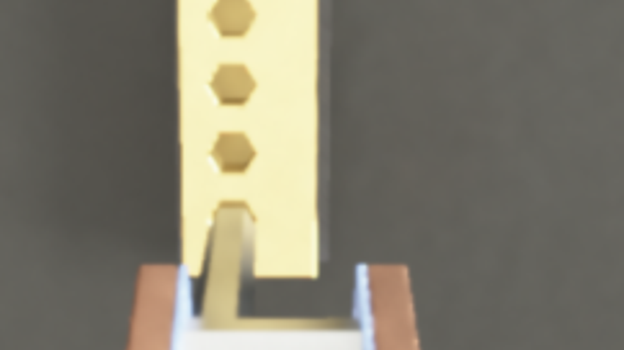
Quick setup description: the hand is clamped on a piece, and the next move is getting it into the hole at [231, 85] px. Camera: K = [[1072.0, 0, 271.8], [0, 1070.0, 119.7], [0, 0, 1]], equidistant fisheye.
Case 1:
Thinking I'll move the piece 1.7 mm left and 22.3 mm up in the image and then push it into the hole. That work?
Not yet. Swing the piece's back end 2.0 degrees up in the image, pivoting on its tip. Then make that move, and guide it straight in.

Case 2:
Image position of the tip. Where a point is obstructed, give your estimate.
(232, 228)

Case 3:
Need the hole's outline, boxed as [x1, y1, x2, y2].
[209, 65, 254, 106]

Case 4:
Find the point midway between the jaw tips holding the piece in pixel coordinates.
(272, 315)

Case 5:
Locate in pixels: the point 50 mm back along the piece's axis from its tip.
(220, 336)

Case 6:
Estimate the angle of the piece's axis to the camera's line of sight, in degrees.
18.0 degrees

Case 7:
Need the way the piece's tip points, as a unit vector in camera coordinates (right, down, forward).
[0.00, -0.21, 0.98]

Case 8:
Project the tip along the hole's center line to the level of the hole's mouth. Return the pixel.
(240, 189)

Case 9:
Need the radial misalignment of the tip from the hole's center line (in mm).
22.3 mm
